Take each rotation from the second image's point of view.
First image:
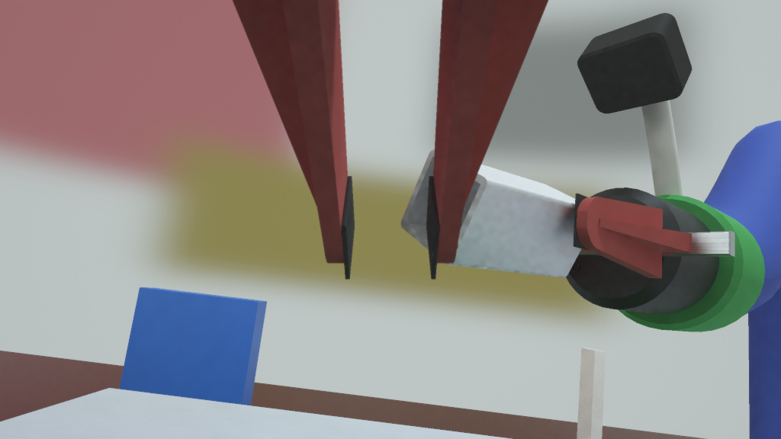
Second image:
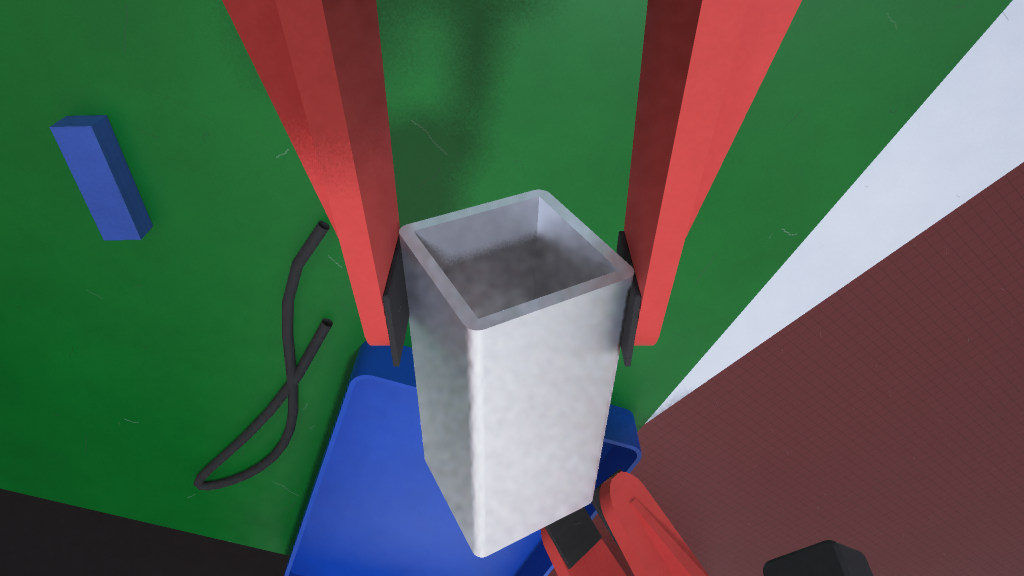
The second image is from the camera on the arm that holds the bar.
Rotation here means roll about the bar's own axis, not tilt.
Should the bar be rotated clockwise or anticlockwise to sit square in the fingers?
Clockwise
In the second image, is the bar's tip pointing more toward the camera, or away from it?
Away
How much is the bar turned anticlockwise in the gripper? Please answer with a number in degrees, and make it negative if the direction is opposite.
29
